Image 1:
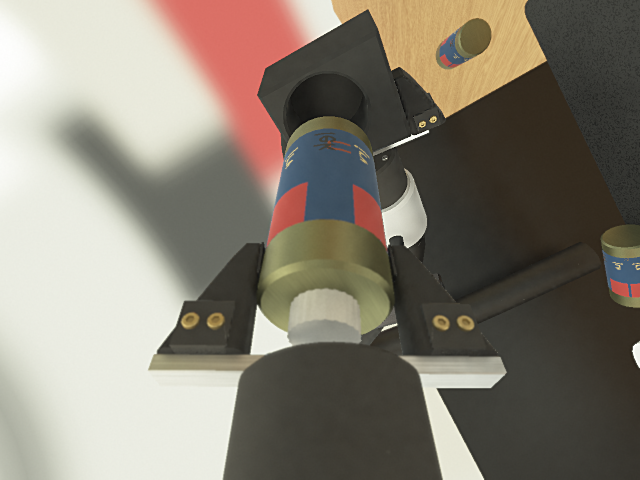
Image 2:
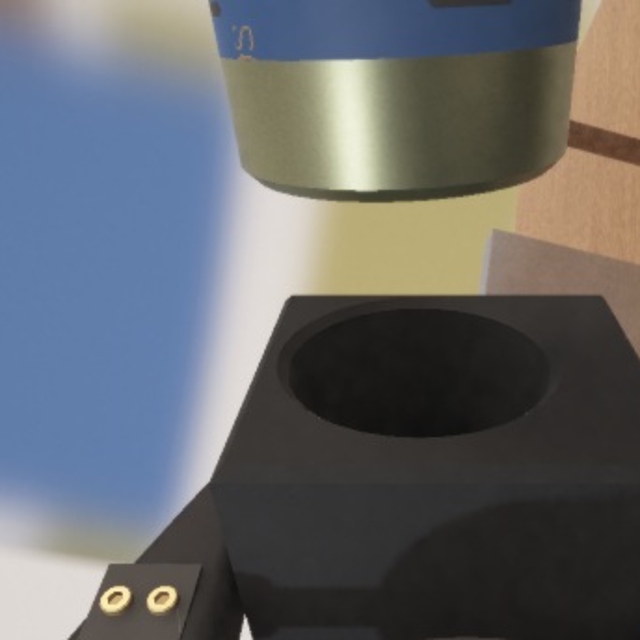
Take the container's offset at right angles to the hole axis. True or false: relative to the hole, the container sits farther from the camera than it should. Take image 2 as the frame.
False
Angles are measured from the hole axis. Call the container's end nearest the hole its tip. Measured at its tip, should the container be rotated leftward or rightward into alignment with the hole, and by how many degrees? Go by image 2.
Leftward, 2.1°
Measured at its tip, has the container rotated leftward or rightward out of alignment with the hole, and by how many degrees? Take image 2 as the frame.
Rightward, 2.1°
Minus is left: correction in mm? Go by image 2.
2.6 mm
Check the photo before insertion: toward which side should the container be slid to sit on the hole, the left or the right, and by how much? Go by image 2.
The right, 2.6 mm
